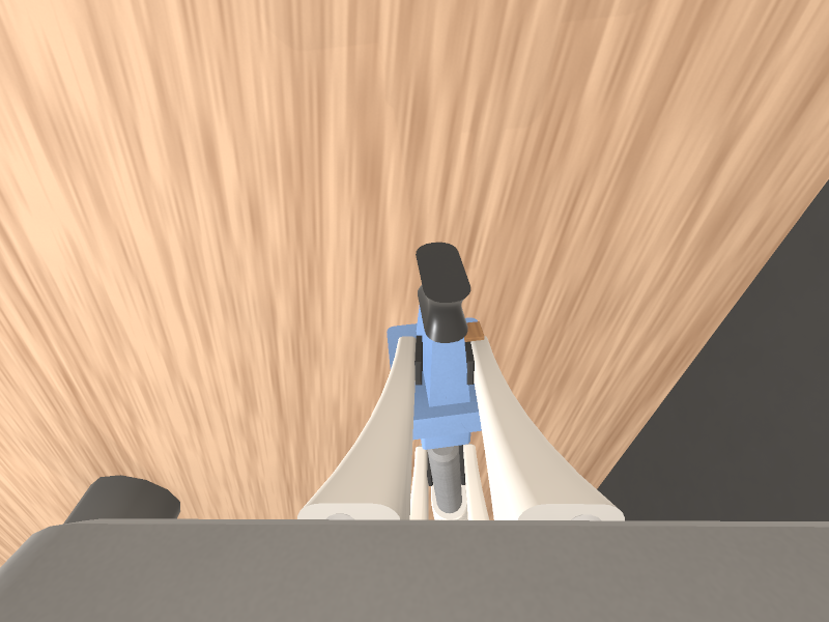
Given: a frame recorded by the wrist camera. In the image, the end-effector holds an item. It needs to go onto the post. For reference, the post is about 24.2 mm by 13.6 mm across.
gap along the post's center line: 16 mm
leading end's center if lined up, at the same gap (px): (439, 413)
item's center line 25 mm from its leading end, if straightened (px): (436, 377)
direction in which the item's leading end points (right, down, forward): [0.03, 0.73, 0.68]
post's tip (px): (442, 433)
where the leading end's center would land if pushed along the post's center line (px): (442, 433)
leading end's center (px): (440, 414)
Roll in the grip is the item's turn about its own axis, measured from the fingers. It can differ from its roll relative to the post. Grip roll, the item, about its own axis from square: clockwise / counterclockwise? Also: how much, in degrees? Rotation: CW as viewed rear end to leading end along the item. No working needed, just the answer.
8° counterclockwise
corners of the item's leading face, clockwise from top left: (413, 387), (455, 382), (470, 444), (422, 450)
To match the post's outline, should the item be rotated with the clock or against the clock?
with
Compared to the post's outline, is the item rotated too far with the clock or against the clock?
against
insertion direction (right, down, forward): [0.10, 0.71, 0.70]
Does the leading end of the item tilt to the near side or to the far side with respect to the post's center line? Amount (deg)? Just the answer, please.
1° to the near side
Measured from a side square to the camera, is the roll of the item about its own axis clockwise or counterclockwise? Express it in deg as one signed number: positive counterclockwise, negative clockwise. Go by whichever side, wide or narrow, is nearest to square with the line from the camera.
10
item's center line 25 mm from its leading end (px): (440, 375)
